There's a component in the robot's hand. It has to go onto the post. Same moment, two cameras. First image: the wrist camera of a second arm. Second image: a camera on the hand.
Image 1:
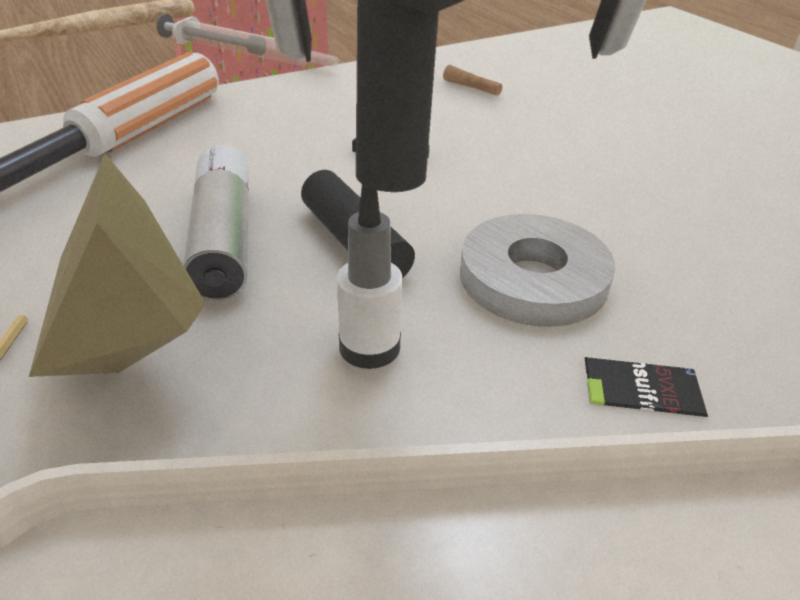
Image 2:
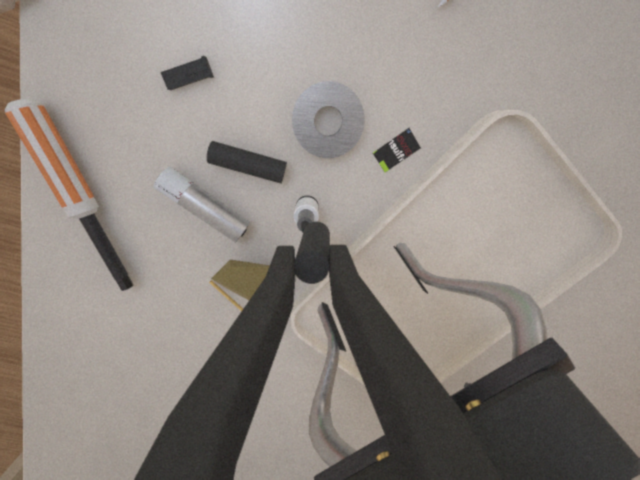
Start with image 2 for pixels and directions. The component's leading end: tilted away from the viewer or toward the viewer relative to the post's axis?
Away
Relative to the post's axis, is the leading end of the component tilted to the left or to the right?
Right
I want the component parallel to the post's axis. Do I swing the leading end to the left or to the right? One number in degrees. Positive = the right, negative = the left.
-3
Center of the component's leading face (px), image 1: (390, 177)
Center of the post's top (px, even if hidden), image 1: (369, 181)
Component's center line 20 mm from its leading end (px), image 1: (394, 84)
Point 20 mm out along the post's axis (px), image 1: (368, 96)
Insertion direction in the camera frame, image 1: [-0.02, 0.77, 0.64]
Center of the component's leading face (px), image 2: (316, 234)
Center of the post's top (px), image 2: (304, 230)
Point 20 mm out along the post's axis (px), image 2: (302, 243)
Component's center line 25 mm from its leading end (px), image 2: (314, 248)
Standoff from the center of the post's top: 4 mm
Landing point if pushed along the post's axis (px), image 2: (316, 231)
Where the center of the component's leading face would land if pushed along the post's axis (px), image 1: (390, 194)
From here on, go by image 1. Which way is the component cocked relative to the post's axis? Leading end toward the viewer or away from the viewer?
Toward
